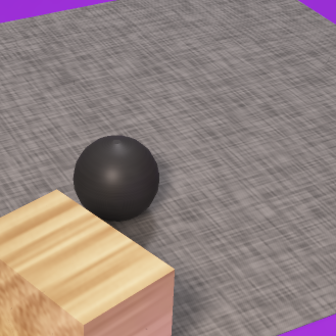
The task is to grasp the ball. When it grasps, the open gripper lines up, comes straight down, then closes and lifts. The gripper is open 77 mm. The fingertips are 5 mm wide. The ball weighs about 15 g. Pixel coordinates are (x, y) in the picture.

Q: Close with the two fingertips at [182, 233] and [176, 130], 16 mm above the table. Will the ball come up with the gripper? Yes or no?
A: No
